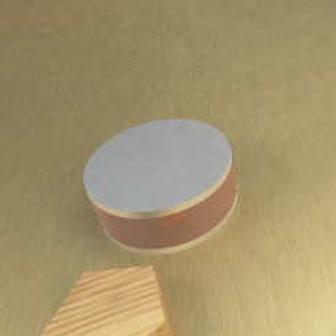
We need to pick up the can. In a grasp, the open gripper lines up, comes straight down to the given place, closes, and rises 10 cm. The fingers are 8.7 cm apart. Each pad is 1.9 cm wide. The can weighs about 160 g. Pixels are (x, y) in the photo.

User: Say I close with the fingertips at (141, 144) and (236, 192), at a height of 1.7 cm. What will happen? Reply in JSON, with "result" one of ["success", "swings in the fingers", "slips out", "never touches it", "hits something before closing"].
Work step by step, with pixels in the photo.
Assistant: Way in: clear.
The fingers overlap it by 1.8 cm from their tips.
Width at the pads: 8.3 cm
Once gripped, the pads press on it about 10° from head-on.
Weight: about 160 g
Center of mass: (165, 180), 1.7 cm horizontally from the middle of where it's gripped
The pads can hold that.
Answer: {"result": "success"}
